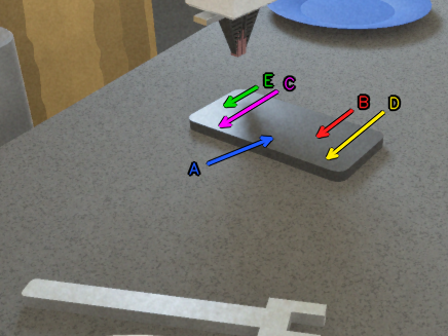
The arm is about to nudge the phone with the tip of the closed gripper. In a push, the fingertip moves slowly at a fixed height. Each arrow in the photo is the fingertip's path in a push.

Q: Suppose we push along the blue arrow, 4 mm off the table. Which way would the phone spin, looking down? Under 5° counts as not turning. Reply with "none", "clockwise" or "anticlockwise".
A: none
